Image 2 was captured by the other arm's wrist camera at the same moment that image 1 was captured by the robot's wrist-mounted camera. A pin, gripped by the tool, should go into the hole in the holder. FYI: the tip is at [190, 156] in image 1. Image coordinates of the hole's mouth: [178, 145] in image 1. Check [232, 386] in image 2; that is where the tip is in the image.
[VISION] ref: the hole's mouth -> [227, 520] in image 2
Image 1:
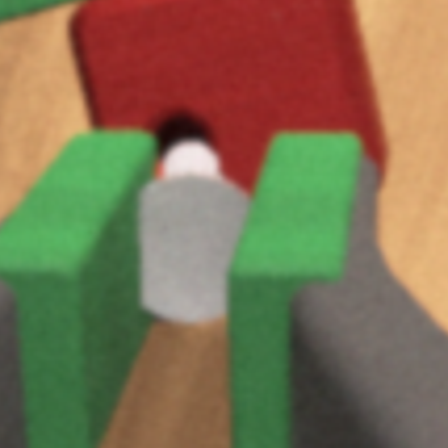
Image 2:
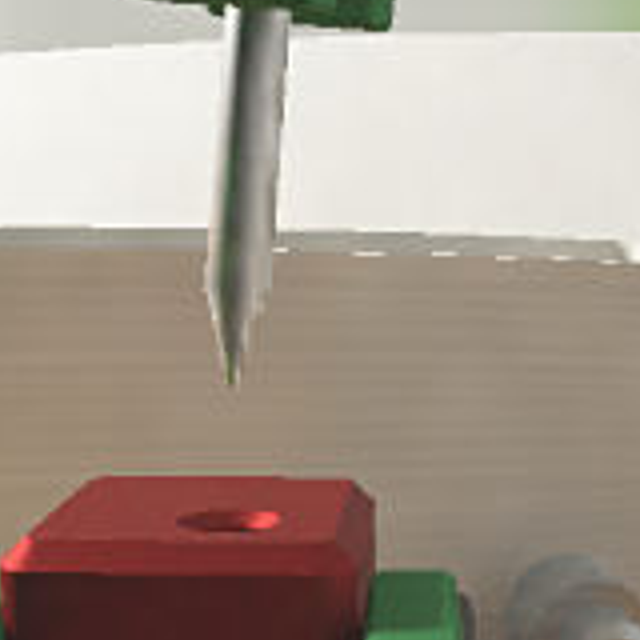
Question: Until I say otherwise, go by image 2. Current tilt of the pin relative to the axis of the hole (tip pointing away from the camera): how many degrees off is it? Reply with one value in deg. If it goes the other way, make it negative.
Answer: -7
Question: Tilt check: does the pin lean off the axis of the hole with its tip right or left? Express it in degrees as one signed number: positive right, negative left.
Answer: -4
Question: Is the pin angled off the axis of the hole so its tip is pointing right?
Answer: No
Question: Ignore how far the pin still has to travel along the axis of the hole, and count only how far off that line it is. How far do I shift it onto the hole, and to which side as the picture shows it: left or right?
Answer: 0.6 mm to the left
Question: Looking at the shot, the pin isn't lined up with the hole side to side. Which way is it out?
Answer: Right
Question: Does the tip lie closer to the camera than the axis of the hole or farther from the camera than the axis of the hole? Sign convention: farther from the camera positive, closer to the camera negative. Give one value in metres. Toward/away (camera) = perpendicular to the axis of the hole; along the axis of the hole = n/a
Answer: 0.0031
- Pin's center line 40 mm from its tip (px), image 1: [191, 240]
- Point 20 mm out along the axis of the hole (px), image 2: [223, 291]
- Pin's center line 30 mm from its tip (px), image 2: [255, 51]
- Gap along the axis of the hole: 0.0114 m
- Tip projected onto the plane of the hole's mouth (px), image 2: [234, 512]
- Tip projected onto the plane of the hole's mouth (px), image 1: [204, 140]
